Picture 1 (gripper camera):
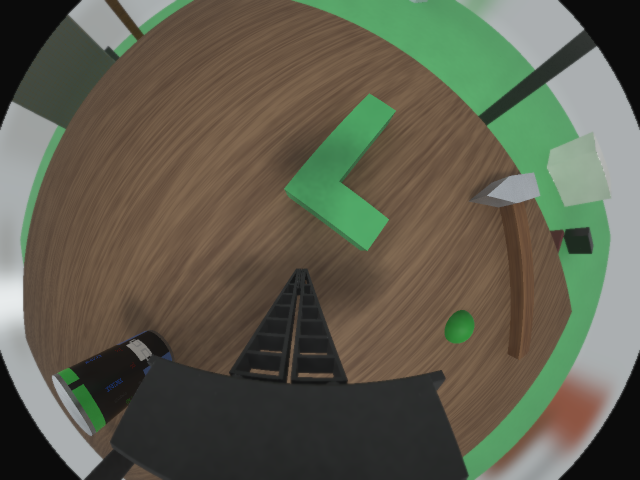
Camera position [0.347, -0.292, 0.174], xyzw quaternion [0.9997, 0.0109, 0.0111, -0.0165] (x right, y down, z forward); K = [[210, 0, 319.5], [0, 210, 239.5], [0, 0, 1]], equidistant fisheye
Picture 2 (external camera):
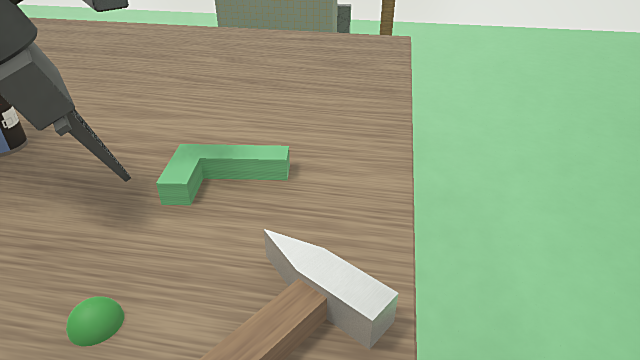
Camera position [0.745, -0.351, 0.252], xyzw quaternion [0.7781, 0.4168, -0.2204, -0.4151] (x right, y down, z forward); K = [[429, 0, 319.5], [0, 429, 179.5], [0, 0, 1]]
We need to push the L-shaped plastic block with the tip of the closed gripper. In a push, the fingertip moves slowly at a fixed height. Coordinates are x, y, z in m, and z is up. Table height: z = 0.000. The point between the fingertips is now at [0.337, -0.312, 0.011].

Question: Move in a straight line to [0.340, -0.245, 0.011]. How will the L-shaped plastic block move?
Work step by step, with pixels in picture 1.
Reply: The push goes from [301, 272] to [308, 187].
In picture 1, it goes mostly up.
The center of mass is at [346, 167].
The push's line passes left of the center of mass.
Pushing up, left of the center of mass, turns it clockwise.
Answer: It slides, and turns clockwise by about 10° (seen from above).
